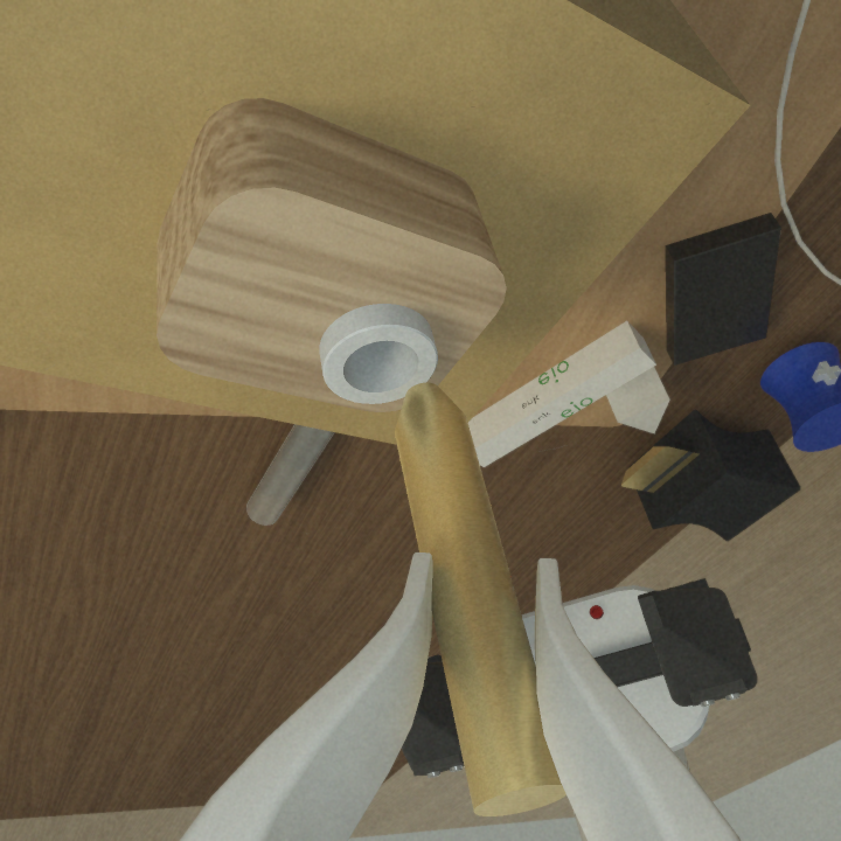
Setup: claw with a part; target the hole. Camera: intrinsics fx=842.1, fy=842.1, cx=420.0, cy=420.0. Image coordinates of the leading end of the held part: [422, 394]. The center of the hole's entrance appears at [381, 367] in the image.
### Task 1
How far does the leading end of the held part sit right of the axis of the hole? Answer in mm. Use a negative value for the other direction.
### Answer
7.5
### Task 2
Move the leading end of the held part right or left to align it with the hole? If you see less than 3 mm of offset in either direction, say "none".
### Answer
left
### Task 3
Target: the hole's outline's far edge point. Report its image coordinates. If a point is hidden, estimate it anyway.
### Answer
[387, 391]
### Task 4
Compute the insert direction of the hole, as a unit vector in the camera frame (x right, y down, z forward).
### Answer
[-0.18, -0.78, 0.60]
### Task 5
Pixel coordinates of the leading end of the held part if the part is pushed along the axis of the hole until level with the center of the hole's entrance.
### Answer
[422, 394]
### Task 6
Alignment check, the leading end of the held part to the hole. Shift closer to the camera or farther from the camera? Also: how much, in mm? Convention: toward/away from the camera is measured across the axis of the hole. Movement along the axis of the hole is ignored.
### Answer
11.8 mm closer
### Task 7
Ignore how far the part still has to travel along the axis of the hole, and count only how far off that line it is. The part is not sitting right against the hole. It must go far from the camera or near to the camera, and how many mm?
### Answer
Near to the camera, by 11.8 mm.
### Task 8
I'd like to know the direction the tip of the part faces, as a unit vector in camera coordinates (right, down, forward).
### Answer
[-0.18, -0.78, 0.60]
